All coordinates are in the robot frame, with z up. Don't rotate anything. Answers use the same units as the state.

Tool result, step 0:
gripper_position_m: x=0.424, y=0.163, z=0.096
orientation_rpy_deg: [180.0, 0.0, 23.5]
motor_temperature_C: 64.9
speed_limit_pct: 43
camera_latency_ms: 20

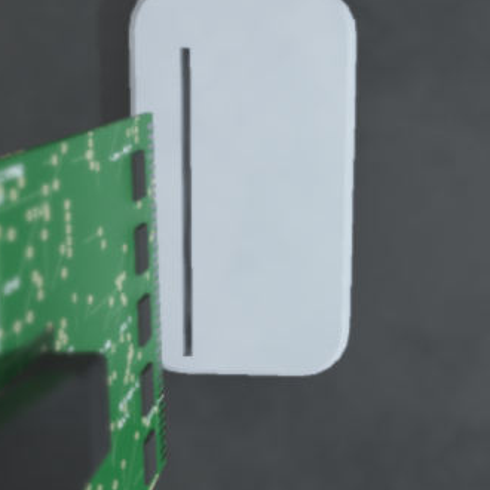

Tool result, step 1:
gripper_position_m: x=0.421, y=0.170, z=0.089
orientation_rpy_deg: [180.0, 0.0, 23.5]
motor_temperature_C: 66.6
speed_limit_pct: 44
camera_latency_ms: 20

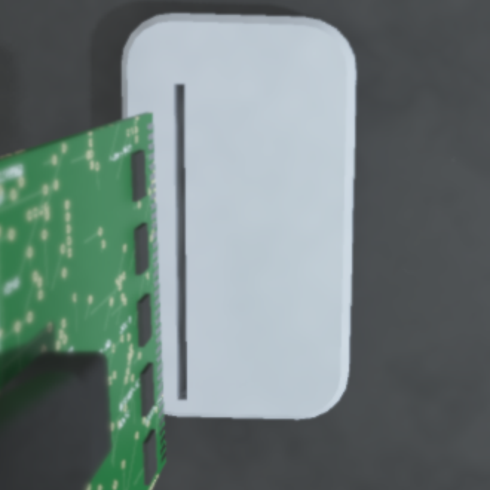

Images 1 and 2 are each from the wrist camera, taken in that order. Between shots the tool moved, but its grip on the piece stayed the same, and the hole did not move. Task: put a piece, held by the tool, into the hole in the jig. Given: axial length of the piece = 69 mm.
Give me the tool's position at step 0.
x=0.424, y=0.163, z=0.096

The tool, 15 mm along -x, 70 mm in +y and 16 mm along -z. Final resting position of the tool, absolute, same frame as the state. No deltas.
x=0.406, y=0.240, z=0.073
